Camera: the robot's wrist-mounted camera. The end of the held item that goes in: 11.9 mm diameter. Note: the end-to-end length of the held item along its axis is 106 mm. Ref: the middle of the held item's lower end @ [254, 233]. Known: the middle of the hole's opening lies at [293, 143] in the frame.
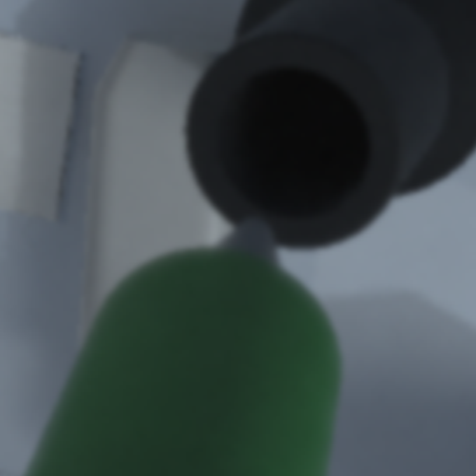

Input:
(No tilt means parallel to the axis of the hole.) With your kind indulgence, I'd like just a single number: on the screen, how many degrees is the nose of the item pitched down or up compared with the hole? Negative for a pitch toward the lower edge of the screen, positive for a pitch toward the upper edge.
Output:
+4°
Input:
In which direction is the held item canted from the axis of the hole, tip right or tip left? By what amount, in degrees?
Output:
left, 7°
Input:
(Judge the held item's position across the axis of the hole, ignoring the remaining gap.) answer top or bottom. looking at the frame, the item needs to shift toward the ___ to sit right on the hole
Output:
top
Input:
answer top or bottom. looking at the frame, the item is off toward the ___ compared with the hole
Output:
bottom
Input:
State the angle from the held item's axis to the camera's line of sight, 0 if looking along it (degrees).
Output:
18°
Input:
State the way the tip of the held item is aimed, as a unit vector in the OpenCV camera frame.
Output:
[-0.10, -0.41, 0.91]
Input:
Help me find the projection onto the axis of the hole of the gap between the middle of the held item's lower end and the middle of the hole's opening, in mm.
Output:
17.7 mm
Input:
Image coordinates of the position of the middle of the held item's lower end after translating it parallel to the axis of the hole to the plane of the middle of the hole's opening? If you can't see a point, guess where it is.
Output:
[299, 181]
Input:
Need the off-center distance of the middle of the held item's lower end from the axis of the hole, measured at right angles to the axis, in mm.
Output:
3.2 mm
